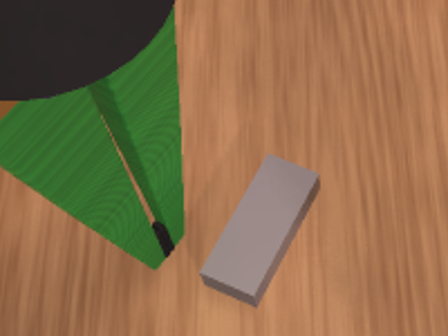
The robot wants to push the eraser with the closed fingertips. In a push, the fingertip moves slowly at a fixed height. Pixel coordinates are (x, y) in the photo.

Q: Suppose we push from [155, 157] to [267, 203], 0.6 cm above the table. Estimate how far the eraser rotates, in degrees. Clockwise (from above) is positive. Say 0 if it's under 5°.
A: 13
